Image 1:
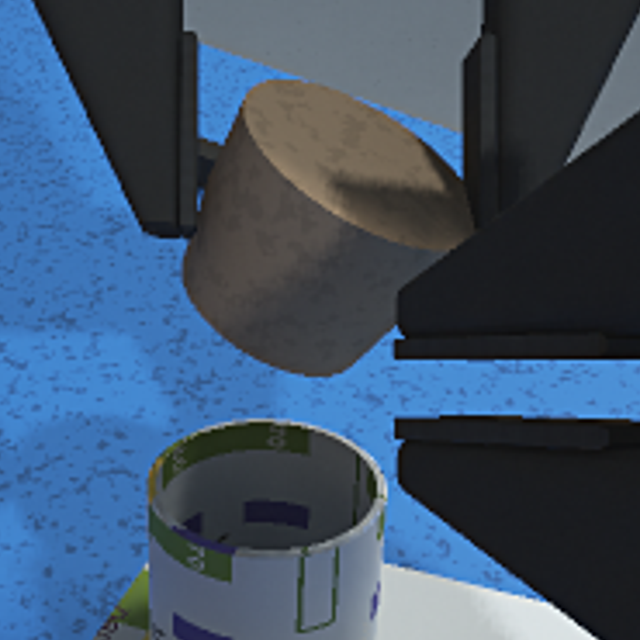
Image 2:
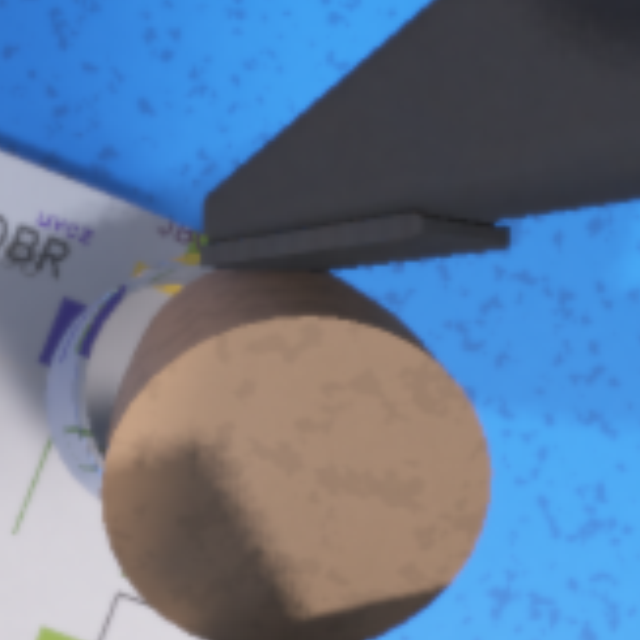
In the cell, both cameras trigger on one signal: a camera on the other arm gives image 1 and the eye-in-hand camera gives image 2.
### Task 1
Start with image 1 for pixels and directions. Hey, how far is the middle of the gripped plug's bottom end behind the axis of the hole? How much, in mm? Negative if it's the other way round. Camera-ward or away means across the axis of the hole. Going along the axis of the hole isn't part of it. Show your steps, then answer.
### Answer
Image 1: leading end at x=272, y=305, hole at x=266, y=481
Image 2: leading end at x=262, y=383, hole at x=214, y=393
Let g be the gap along the axis, d the offset away from image 1's camera, and s the offset to the right in image 1
s ≈ 0.1 mm
In image 1 it looks 23.0 mm out along the axis: 0.82 g + 0.57 d = 23.0
In image 2 it looks 4.9 mm out along the axis: 0.23 g + 0.96 d - 0.18 s = 4.9
Solving: g = 29.4 mm, d = -1.9 mm
Final answer: -1.9
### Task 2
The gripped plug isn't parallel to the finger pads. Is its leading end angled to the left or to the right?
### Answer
left
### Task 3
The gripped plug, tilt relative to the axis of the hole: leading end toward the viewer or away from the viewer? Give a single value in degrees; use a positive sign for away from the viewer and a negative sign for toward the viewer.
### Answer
7
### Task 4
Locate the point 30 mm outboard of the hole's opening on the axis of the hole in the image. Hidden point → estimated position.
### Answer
x=271, y=294
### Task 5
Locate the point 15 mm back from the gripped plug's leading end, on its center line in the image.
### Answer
x=327, y=218
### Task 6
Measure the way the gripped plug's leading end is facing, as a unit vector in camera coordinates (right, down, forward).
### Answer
[-0.43, 0.71, 0.55]
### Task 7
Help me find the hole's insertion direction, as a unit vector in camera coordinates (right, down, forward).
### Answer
[0.00, 0.87, 0.49]
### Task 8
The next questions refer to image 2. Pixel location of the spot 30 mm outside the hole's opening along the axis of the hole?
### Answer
x=283, y=382
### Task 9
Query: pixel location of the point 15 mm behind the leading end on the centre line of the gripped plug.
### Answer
x=281, y=449
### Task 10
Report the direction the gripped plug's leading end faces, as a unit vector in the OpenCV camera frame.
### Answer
[0.05, -0.41, 0.91]
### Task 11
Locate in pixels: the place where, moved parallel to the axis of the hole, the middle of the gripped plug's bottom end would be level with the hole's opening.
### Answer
x=198, y=393
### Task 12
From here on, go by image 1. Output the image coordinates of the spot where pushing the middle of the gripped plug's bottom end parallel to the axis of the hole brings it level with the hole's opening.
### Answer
x=267, y=490
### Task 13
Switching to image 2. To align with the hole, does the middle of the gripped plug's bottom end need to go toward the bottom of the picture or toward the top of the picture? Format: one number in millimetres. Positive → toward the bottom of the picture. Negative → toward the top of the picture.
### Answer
-0.1
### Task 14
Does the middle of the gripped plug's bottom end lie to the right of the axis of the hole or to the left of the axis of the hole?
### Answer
left
